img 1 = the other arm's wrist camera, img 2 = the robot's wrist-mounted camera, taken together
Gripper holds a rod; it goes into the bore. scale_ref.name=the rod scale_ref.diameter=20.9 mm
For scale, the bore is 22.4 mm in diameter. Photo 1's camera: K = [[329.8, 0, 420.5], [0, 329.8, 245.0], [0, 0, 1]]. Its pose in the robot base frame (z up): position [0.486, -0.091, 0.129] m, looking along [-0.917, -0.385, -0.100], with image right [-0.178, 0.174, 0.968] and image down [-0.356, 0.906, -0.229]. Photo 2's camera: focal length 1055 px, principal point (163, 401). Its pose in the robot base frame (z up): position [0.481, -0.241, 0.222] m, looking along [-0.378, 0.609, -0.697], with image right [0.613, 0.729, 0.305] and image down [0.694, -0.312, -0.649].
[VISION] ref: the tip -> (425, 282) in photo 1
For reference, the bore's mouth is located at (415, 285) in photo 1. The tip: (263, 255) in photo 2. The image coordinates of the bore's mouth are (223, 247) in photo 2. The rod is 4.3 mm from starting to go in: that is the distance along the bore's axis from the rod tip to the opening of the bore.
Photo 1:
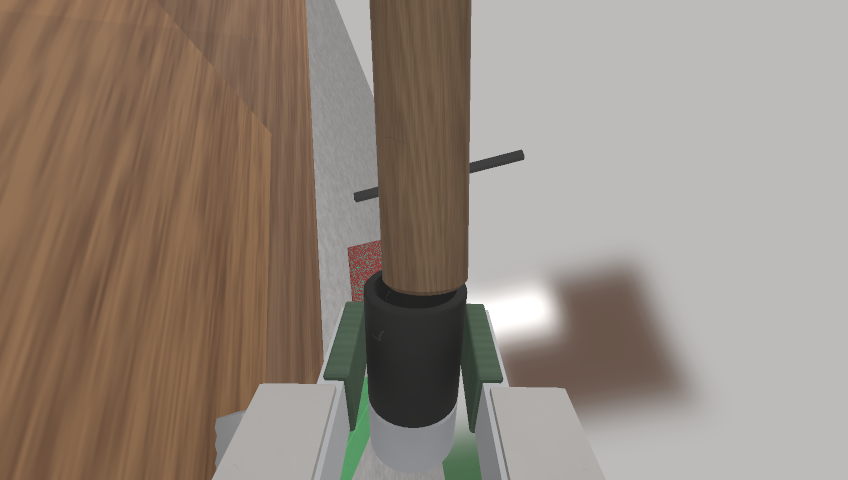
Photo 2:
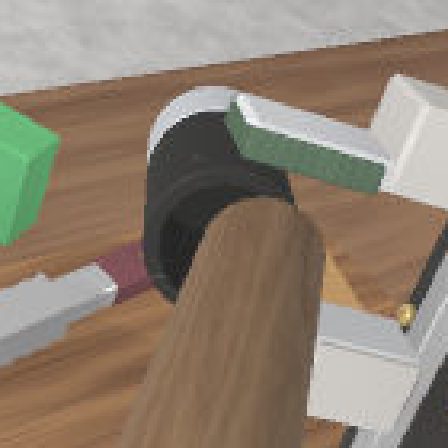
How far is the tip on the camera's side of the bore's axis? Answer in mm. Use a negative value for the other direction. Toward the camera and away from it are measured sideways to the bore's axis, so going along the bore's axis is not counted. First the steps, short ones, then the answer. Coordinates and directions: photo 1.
Photo 1: tip at (425, 282), bore at (415, 285)
Photo 2: tip at (263, 255), bore at (223, 247)
Let g be the gap along the axis, d the offset away from photo 1's camera, and s the offset to the right in photo 1
s ≈ 2.5 mm
In photo 1 it looks 0.9 mm out along the axis: 0.87 g + 0.49 d - 0.01 s = 0.9
In photo 2 it looks 6.4 mm across the axis (right is positive): -0.89 d + 0.45 s = 6.4
Solving: g = 4.4 mm, d = -5.9 mm
Final answer: 5.9

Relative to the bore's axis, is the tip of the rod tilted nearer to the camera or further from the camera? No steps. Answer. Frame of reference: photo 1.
Nearer

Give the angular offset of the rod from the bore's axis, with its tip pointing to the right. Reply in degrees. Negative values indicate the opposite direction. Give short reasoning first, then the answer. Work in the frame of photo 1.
Tip at (425, 282)
50 mm back along its center line: (421, 59)
If it were straight, that would be at (433, 48)
The difference has a component of 11.6 px to the left
At about 4.97 px/mm, that's 11.6 / 4.97 = 2.3 mm
Its rear end leans asin(2.3 / 50) = 3° that way, so its tip points to the right
Final answer: 3

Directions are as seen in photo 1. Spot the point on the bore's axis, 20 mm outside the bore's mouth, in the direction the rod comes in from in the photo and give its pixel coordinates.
(417, 213)

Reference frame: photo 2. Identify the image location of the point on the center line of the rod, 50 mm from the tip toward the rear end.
(224, 401)

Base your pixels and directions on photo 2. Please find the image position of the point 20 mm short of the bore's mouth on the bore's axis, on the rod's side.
(229, 296)

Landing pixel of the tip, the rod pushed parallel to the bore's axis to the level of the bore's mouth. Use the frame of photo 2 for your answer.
(261, 245)

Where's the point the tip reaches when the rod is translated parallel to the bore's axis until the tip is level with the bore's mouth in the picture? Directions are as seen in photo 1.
(424, 297)

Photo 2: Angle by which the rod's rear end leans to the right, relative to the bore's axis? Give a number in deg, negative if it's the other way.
-10

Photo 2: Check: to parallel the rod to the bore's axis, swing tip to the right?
No

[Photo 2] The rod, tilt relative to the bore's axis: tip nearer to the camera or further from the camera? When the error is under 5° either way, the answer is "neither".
neither

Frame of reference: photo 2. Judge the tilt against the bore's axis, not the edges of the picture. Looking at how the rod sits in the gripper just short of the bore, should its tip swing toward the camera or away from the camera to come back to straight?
Its tip should swing 2° toward the camera.
